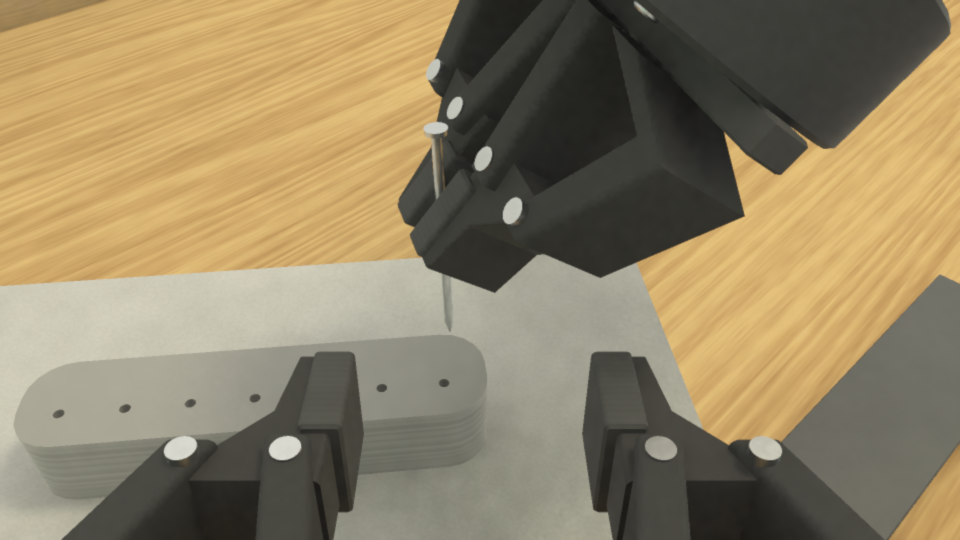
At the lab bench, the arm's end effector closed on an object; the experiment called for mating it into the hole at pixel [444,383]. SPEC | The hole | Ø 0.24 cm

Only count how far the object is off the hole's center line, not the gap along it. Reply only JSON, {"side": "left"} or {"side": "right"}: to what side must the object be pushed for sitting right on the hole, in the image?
{"side": "left"}

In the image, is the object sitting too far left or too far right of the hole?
Right

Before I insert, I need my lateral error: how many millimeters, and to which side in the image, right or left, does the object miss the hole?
2 mm, right

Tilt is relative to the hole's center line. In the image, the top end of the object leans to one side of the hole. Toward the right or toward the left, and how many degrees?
Toward the left, 2°

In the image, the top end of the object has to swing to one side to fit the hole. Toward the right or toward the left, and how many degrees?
Toward the right, 2°

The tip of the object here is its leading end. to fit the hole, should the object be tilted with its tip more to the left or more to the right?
left

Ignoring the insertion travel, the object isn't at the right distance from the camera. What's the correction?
Bring it closer to the camera.

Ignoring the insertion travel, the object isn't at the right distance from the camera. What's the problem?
It's too far from the camera.

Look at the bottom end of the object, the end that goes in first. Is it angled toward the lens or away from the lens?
toward

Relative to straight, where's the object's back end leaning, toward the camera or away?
It's leaning away from the camera.
